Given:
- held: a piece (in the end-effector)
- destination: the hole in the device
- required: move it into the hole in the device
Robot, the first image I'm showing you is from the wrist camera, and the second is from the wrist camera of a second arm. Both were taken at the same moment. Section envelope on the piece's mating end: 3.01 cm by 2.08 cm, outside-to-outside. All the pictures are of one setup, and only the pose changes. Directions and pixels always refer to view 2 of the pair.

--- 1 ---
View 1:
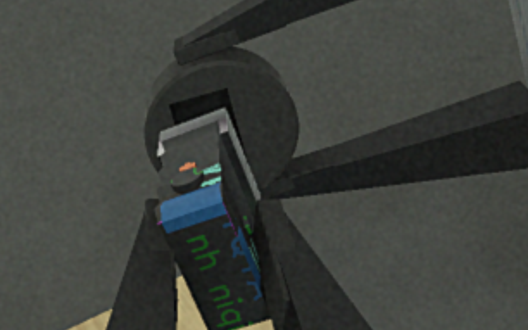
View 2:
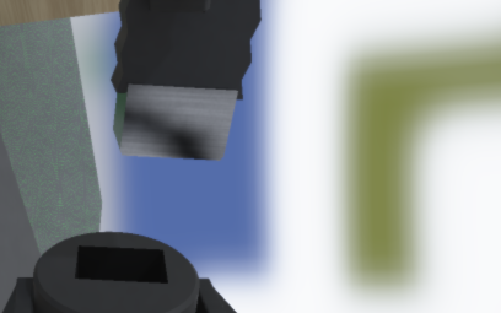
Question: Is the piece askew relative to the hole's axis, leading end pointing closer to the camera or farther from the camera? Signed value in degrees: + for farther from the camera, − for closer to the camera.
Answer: -2

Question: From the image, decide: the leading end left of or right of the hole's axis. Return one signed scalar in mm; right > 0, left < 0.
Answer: 10.8

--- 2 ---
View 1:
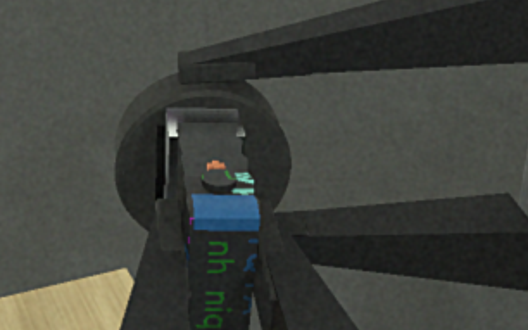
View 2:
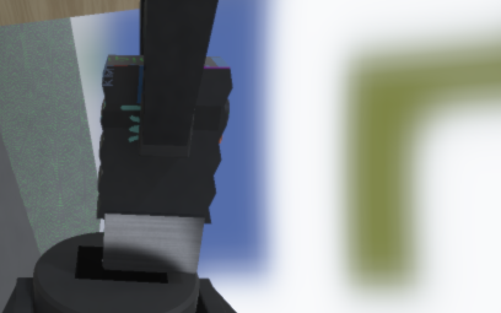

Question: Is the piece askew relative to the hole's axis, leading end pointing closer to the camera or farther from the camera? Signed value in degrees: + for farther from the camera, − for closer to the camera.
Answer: -1

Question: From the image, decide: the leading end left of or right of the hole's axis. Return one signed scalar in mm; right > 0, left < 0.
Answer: 8.8

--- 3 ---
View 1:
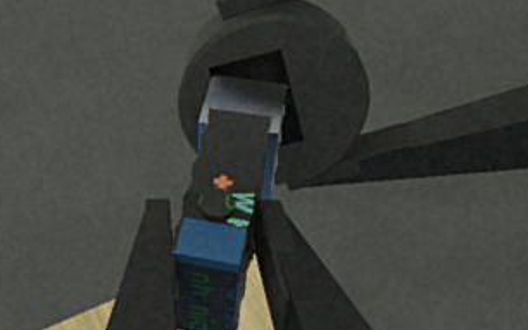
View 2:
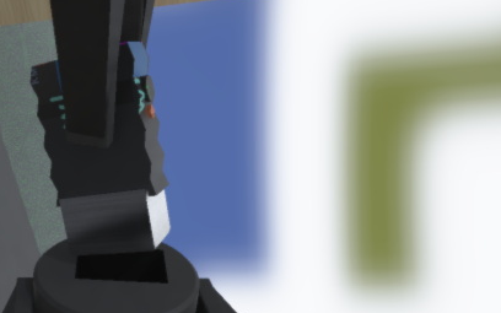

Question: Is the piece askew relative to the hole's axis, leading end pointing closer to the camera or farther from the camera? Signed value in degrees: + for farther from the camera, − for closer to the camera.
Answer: -14

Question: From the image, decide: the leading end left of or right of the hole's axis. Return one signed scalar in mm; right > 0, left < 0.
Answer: -0.3

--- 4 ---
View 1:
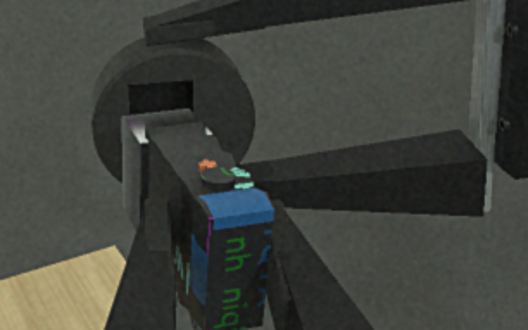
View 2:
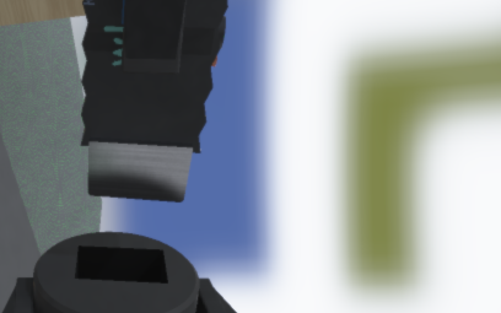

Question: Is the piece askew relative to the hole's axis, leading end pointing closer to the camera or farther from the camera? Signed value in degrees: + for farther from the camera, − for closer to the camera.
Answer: 12

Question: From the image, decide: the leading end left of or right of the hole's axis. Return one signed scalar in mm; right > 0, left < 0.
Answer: 3.1

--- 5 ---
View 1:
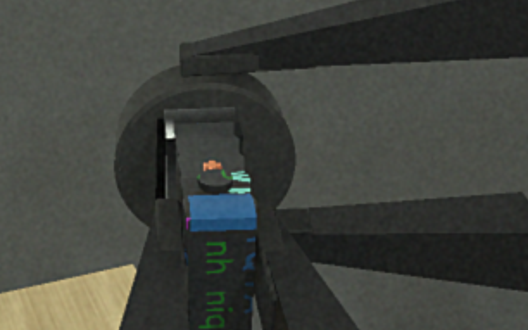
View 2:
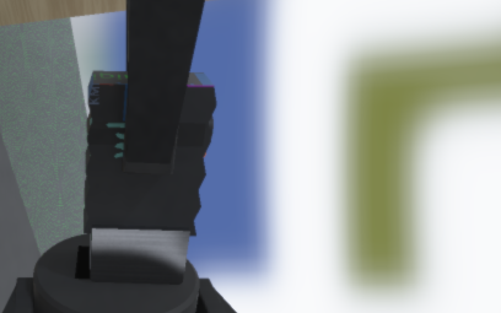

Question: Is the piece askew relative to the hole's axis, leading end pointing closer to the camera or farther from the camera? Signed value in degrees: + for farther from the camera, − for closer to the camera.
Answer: 0

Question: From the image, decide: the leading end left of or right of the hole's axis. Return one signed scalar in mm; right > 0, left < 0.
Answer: 4.5
